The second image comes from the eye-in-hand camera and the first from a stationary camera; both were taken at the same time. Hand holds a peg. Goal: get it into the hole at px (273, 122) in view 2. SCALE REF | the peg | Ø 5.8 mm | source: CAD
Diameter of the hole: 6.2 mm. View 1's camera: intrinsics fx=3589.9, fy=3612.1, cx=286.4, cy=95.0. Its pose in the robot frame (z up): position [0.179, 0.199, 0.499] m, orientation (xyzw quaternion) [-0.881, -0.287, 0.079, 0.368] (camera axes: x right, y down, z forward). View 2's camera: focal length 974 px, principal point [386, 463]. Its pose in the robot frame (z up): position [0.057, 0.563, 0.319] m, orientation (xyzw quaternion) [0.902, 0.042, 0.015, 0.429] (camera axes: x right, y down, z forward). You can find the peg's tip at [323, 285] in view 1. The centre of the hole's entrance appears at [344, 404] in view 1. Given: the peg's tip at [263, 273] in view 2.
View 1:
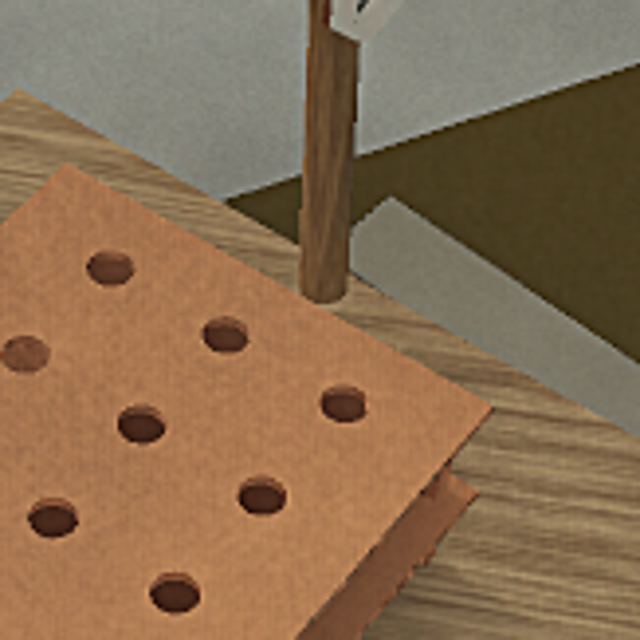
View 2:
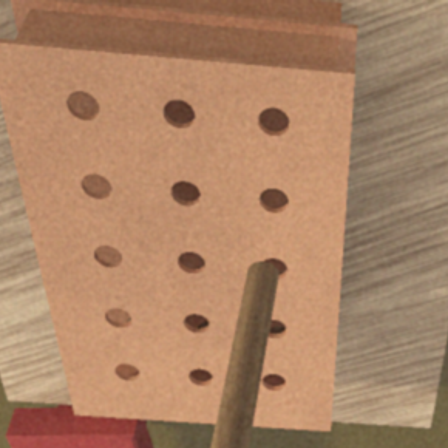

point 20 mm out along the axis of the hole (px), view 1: [358, 300]
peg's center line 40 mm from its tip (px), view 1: [333, 45]
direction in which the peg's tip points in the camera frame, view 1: [-0.02, 0.69, 0.72]
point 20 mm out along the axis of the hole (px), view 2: [265, 182]
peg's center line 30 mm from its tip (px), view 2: [239, 396]
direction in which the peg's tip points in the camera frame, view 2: [0.05, -0.79, 0.61]
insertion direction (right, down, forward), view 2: [0.01, -0.77, 0.63]
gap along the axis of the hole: 32.8 mm
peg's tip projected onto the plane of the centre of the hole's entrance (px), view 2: [277, 169]
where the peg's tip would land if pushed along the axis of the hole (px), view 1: [302, 459]
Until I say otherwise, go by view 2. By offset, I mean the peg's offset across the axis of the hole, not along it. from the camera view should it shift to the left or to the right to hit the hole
to the left
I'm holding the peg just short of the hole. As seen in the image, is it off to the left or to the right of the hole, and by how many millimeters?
To the right, 2.0 mm
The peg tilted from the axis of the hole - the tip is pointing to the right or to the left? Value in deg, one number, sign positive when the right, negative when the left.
2.1
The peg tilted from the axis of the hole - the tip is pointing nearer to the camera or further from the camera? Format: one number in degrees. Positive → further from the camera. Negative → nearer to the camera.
-2.0
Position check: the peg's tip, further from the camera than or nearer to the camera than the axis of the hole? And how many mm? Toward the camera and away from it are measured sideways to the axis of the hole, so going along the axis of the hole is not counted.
further, 10.4 mm
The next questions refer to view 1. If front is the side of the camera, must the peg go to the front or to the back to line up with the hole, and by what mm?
To the back, 9.7 mm.
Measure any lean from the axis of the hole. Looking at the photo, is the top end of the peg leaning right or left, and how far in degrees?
Left, 2.9°
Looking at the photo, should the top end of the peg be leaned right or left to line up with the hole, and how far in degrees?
Right, 2.9°
